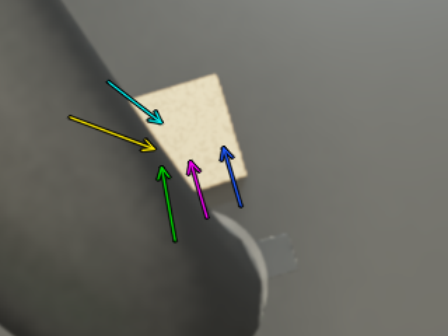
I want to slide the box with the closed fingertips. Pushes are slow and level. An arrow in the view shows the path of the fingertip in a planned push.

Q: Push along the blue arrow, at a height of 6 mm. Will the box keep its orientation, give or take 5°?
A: No.
